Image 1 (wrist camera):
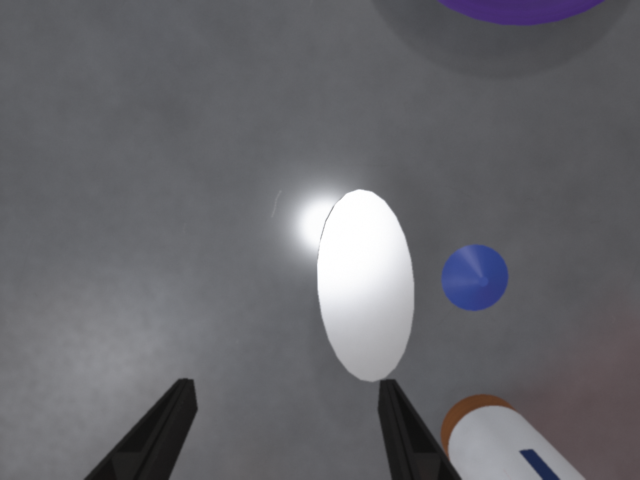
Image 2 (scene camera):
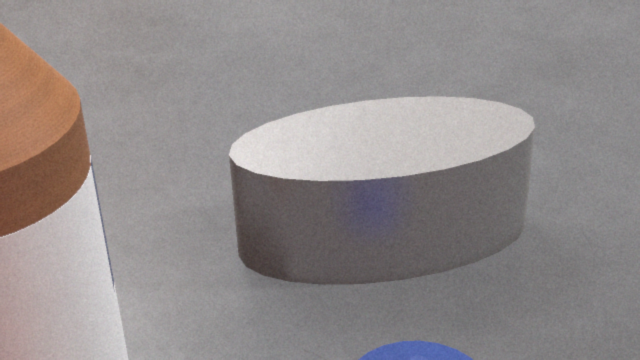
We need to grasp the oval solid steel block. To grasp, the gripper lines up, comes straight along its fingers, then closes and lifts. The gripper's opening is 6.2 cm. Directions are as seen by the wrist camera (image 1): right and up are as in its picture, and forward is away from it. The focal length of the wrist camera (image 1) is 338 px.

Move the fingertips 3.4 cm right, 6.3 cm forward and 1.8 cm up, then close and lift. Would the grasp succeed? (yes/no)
no

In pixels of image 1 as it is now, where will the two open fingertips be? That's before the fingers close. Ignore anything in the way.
(304, 304) and (421, 305)

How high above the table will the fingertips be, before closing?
5.6 cm

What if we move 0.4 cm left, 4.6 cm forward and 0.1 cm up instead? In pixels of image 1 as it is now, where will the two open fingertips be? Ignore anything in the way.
(222, 348) and (353, 348)

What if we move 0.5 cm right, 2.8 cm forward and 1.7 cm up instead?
(232, 322) and (378, 323)

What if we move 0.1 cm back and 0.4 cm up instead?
(195, 383) and (378, 383)

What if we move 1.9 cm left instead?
(140, 394) and (322, 394)
